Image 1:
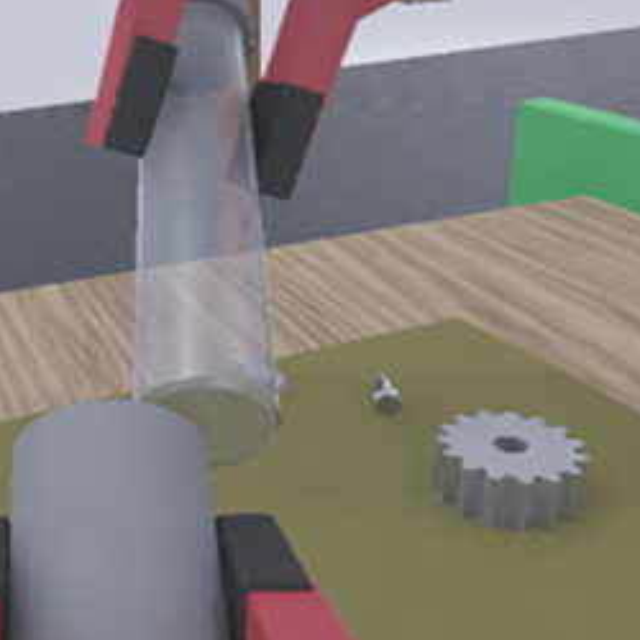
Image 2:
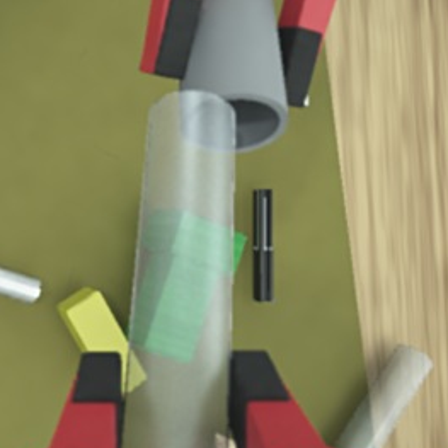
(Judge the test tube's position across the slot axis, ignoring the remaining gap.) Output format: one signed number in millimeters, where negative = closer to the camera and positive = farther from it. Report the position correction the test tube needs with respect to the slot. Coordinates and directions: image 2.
10
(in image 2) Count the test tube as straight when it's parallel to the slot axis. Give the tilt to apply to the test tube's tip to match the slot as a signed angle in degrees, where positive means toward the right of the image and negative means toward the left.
-5°
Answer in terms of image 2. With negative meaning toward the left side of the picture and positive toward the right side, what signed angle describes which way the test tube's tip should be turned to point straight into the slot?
-5°
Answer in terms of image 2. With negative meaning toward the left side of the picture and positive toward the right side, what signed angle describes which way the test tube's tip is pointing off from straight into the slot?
+5°
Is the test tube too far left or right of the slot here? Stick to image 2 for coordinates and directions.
left
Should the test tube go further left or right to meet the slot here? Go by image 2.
right
